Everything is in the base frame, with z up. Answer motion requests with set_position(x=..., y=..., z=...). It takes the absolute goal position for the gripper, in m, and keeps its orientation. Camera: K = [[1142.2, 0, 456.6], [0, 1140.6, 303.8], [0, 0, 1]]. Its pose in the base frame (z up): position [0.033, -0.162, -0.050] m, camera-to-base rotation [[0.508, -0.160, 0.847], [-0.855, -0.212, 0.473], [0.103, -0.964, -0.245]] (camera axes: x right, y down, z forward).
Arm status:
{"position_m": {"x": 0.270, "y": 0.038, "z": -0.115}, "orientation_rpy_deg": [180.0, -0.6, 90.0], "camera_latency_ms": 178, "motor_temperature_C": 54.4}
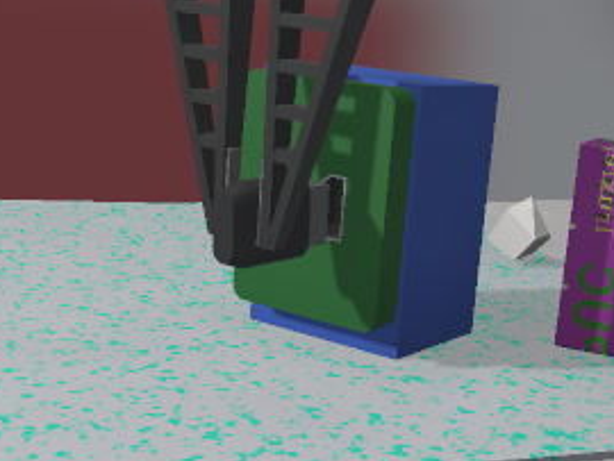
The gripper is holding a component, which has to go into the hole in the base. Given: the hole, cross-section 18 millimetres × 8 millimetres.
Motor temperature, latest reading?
54.4 C
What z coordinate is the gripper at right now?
-0.115
